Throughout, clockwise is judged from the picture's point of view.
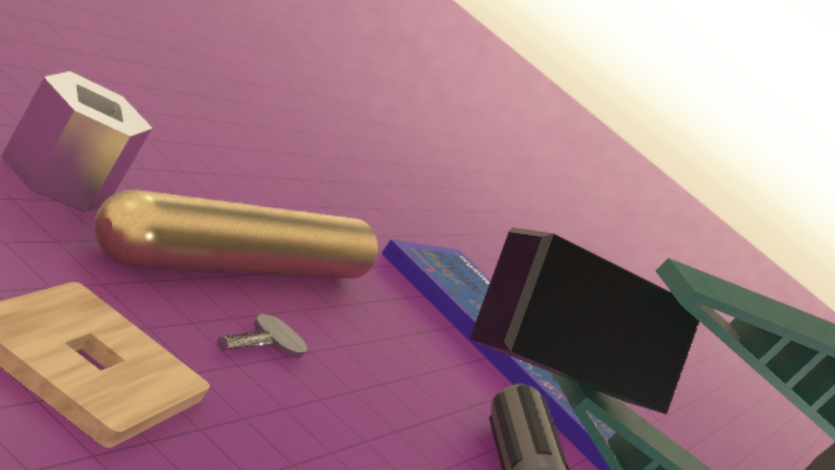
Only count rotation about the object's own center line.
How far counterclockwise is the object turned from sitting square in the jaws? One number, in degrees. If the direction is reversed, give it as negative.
28
